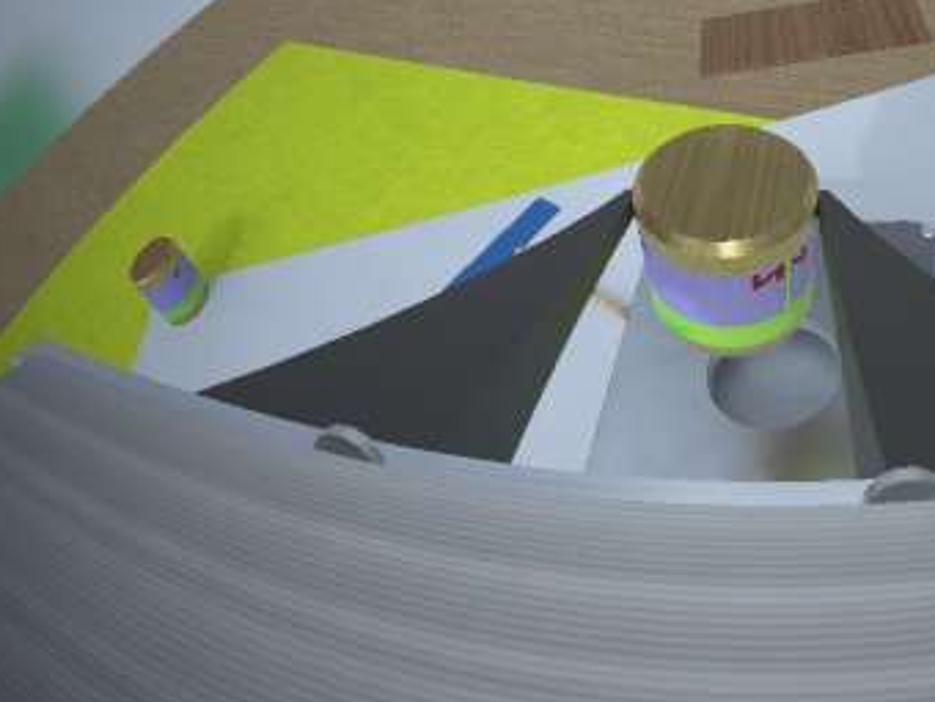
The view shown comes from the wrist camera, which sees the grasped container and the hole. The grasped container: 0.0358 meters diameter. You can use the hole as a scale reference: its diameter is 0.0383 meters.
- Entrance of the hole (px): (773, 369)
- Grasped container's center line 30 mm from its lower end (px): (726, 204)
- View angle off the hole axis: 31°
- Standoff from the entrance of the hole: 46 mm
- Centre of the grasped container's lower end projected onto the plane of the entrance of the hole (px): (765, 387)
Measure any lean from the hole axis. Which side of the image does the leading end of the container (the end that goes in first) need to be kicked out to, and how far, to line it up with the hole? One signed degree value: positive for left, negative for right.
-8°
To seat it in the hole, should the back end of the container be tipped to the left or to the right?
left
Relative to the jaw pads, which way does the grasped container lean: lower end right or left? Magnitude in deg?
0°
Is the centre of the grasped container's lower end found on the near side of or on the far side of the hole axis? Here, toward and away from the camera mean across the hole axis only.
Near side
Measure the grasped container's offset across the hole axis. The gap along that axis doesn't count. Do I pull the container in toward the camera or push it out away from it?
Push it out away from the camera, 5 mm.
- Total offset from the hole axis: 6 mm
